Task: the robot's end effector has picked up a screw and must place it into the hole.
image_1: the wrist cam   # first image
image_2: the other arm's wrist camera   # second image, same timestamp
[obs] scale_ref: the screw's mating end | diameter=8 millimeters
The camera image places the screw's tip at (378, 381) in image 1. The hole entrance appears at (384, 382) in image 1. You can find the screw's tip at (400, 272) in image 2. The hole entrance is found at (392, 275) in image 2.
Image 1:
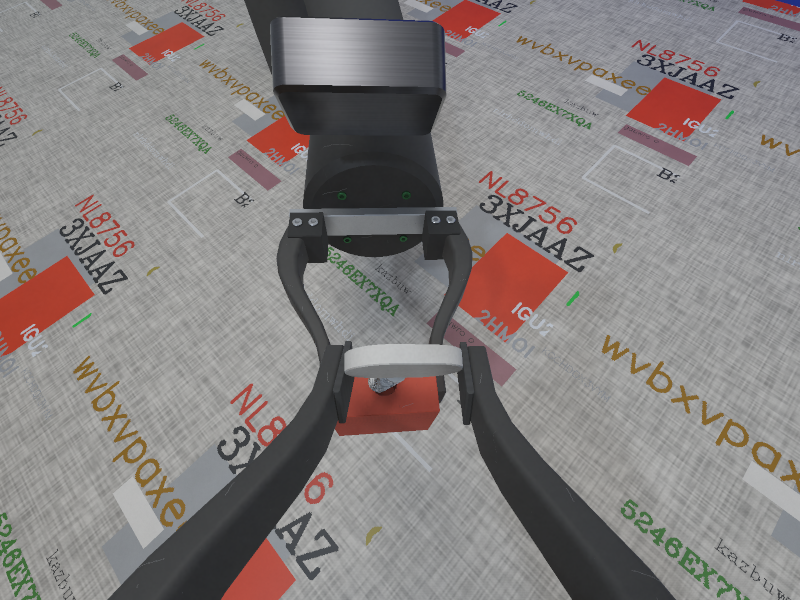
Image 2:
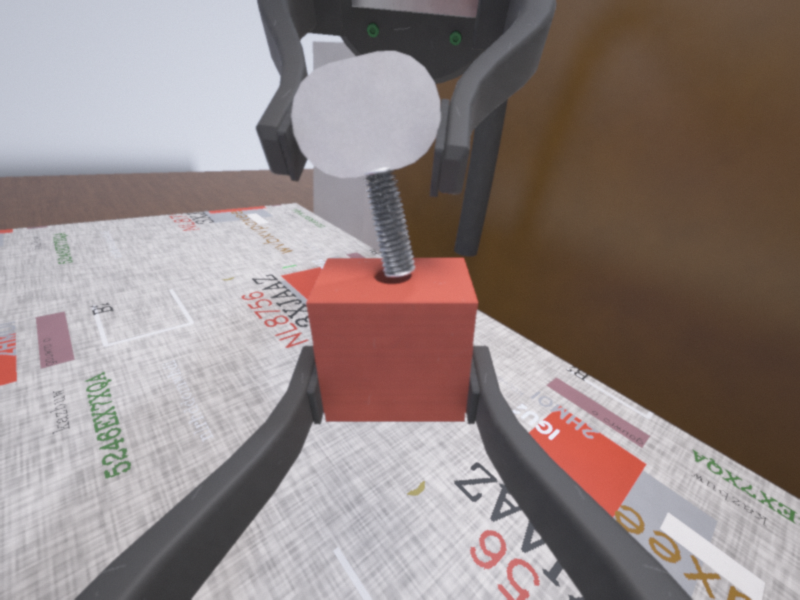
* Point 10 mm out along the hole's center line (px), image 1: (384, 373)
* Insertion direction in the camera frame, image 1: [-0.06, 0.48, 0.88]
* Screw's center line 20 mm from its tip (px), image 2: (382, 190)
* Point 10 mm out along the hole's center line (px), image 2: (391, 237)
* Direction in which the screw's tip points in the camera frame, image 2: [0.20, 0.91, 0.36]
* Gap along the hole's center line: 1 mm
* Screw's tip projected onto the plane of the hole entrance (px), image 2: (400, 275)
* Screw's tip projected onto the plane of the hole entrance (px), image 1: (378, 382)
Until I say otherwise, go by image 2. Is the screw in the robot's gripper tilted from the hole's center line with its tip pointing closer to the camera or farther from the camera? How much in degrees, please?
9° closer
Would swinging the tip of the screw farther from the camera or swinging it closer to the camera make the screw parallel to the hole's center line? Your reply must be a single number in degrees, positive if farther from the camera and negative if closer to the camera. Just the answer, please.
9
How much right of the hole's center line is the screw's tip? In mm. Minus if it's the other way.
2
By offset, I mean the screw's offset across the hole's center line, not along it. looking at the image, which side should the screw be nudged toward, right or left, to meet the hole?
left
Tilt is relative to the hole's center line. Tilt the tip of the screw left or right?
Left
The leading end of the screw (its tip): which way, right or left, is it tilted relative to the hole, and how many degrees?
Right, 11°
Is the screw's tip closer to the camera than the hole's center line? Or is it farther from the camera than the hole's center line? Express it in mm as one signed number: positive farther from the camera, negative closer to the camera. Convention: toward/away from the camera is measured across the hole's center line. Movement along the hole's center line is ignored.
0
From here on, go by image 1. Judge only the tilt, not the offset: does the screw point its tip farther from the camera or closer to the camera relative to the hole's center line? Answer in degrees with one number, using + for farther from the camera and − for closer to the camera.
8
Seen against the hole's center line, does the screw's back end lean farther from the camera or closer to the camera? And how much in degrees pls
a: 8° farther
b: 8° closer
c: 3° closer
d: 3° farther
b
